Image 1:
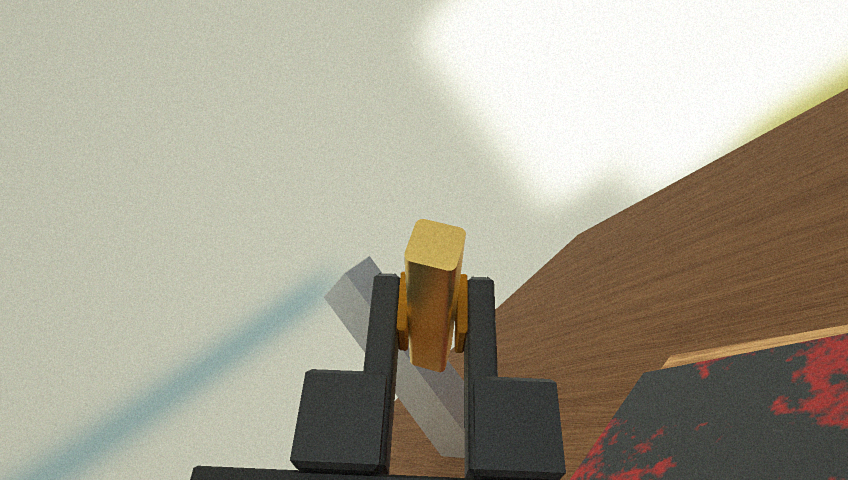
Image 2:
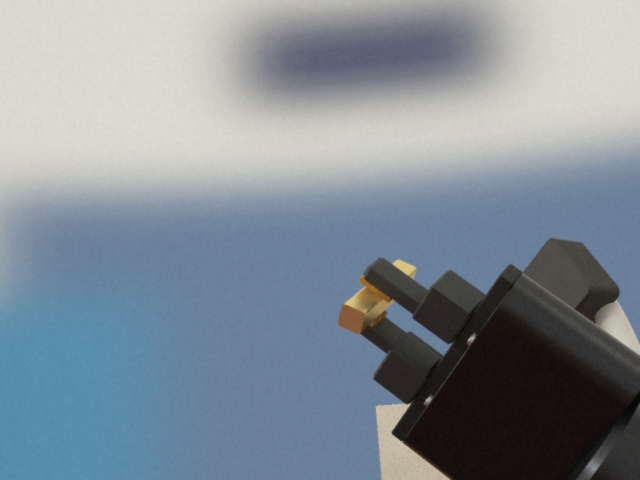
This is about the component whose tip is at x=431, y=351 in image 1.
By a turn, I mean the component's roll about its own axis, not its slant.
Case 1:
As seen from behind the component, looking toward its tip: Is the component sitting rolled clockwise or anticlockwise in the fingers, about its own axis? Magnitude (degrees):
13.7 degrees clockwise
